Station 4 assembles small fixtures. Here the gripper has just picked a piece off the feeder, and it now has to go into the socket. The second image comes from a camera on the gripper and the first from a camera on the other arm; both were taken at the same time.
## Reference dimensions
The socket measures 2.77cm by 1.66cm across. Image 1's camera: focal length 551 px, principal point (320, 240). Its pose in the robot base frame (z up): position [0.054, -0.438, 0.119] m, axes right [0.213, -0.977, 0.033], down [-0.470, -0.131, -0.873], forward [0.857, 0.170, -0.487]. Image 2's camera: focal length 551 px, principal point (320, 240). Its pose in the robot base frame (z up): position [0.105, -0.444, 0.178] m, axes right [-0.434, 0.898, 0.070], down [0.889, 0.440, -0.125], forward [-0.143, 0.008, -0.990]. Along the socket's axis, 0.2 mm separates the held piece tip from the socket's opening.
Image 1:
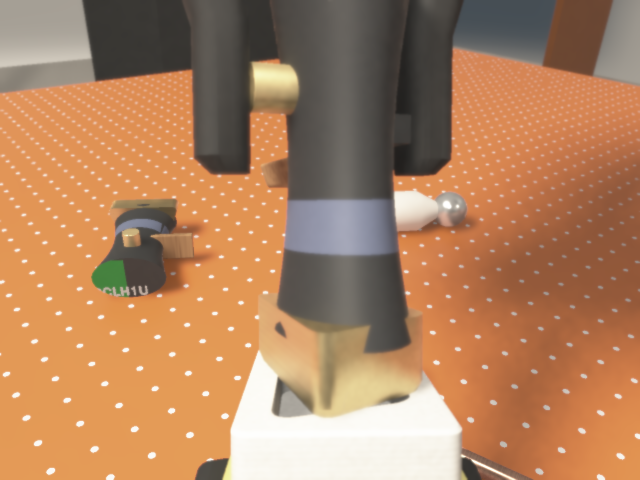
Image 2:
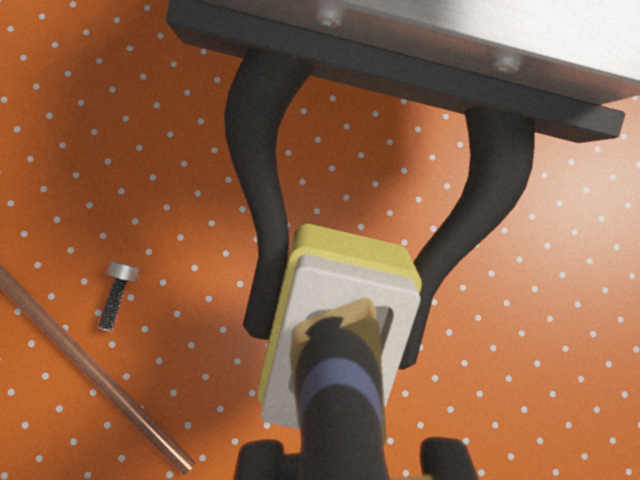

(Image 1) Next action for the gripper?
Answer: Turn the piece 19° clockwise, as seen from its tail end. Then slide it straight in.
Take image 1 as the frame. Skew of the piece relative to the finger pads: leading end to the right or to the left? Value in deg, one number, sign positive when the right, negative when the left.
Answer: 0
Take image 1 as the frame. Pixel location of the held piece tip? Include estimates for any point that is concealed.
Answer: (339, 376)
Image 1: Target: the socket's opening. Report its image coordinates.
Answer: (338, 377)
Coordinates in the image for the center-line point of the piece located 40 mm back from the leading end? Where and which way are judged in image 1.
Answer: (337, 72)
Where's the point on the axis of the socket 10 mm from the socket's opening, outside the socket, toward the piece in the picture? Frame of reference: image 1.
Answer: (338, 303)
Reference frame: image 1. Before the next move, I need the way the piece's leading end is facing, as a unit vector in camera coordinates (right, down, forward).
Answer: [0.01, 1.00, 0.07]
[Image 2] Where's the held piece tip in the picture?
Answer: (336, 361)
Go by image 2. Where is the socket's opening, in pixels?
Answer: (337, 360)
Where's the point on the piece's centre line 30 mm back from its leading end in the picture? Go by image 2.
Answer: (342, 467)
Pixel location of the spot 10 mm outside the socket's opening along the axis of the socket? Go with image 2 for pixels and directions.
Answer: (338, 389)
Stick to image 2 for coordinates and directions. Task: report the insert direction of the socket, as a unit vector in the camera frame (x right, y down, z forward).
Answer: [0.00, -0.31, 0.95]
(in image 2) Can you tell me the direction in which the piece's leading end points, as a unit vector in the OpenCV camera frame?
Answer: [0.00, -0.31, 0.95]
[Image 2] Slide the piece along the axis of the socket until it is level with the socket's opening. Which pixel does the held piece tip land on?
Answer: (336, 360)
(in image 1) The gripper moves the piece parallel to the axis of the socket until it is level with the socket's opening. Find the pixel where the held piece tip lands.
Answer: (339, 377)
